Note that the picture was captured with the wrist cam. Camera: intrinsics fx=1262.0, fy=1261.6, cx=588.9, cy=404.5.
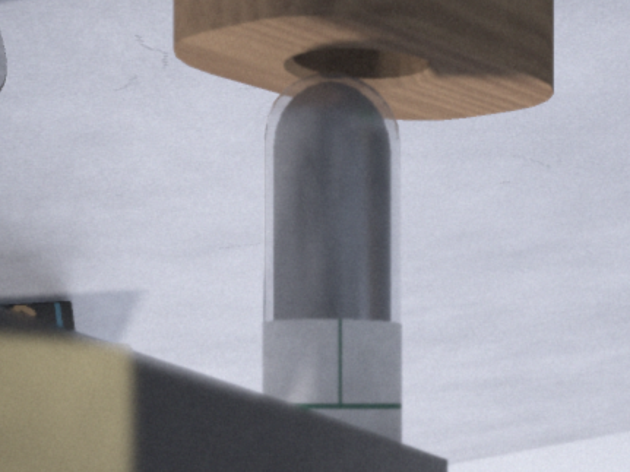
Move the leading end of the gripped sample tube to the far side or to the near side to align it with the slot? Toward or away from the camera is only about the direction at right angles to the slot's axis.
far side
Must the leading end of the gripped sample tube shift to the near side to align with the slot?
no
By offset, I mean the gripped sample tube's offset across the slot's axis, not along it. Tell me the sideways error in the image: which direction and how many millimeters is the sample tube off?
Left, 2.7 mm
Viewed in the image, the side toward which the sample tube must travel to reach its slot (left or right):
Right
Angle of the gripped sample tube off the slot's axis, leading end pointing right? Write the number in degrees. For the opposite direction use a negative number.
0
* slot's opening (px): (361, 69)
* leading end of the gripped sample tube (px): (332, 75)
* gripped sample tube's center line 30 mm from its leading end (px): (332, 395)
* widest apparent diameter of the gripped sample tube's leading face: 27 px
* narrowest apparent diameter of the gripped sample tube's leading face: 7 px
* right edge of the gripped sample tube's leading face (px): (346, 76)
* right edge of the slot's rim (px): (430, 73)
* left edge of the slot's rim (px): (292, 66)
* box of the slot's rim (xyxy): [292, 50, 430, 86]
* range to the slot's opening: 12.9 cm
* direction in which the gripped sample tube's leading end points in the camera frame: [0.00, -1.00, 0.00]
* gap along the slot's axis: 1.7 mm
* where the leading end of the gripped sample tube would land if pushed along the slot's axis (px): (332, 58)
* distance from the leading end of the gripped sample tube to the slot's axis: 4.6 mm
